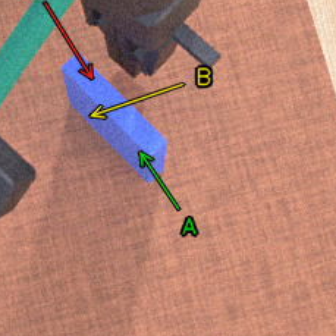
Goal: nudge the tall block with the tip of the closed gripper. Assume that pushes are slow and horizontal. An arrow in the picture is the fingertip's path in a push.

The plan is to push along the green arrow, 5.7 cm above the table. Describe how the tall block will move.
It slides along with almost no turn.
